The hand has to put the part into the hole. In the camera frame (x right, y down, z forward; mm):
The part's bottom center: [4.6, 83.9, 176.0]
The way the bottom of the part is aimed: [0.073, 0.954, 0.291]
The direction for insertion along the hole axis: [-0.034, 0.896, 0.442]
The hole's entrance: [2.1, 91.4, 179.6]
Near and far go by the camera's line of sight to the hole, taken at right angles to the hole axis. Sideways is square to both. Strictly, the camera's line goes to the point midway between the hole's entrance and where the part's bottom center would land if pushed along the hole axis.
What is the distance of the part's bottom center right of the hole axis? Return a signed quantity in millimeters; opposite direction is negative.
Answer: 2

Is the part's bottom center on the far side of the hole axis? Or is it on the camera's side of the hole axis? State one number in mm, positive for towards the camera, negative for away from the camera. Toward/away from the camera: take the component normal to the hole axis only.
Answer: 0

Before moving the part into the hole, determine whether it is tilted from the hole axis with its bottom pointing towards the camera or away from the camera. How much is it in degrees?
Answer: Towards, 9°

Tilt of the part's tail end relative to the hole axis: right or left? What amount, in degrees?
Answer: Left, 7°
